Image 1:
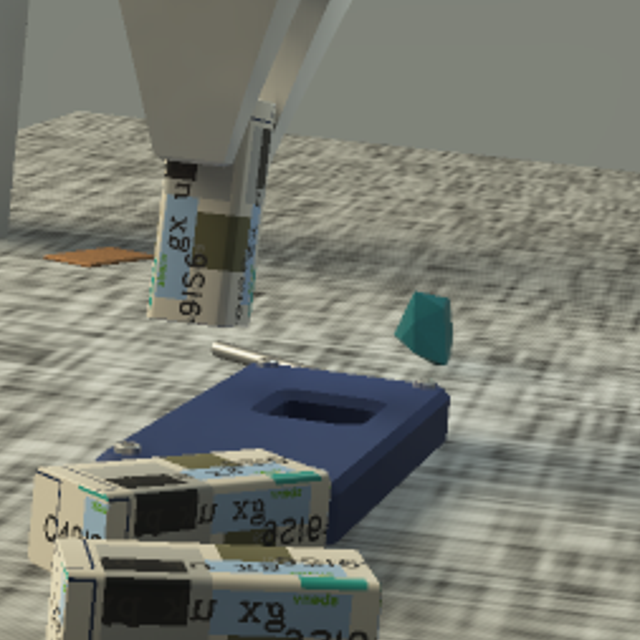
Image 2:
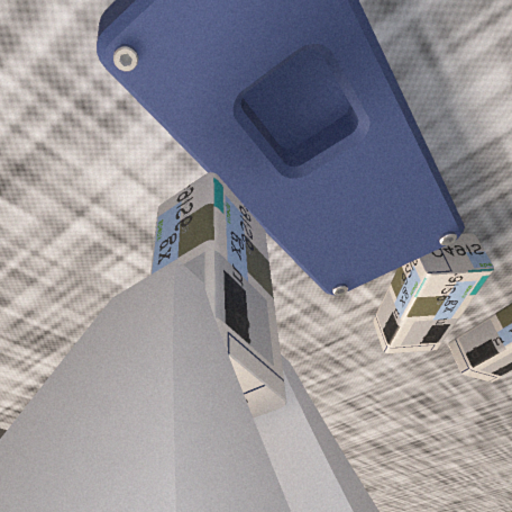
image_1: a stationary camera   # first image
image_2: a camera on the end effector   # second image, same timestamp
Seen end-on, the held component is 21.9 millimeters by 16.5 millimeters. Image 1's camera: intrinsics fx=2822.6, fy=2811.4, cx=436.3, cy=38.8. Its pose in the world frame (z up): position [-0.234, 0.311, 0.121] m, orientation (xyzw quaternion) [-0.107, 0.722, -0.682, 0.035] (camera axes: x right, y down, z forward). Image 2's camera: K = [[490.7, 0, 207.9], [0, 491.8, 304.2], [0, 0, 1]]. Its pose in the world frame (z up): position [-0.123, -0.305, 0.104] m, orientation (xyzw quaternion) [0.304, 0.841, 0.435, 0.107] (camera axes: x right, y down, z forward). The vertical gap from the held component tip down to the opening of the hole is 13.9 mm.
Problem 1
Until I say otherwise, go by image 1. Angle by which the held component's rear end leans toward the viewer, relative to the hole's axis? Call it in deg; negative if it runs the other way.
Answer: -7
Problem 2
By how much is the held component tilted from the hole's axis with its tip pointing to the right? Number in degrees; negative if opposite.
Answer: -2
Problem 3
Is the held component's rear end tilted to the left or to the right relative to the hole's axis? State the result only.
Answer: Right
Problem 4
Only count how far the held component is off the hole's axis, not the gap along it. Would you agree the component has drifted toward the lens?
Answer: No
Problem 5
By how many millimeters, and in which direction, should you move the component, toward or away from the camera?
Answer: 6.8 mm toward the camera
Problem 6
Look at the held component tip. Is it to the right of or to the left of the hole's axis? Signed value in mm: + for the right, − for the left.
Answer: -25.9
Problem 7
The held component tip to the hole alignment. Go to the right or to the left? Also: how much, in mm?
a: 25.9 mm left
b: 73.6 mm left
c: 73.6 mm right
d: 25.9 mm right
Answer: d
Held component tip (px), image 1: [198, 322]
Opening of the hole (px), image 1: [319, 406]
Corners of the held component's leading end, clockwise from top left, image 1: [144, 317], [174, 316], [251, 326], [223, 327]
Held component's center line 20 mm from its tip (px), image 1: [210, 224]
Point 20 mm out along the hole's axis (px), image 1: [328, 309]
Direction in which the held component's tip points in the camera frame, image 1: [-0.12, 0.99, -0.06]
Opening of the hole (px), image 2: [303, 119]
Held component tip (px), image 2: [212, 221]
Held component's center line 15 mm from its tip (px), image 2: [213, 265]
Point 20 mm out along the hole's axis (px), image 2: [323, 176]
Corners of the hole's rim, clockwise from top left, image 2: [236, 105], [316, 46], [365, 131], [292, 176]
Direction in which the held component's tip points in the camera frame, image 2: [0.00, -0.73, 0.68]
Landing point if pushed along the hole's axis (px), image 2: [207, 181]
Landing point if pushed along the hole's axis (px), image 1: [192, 389]
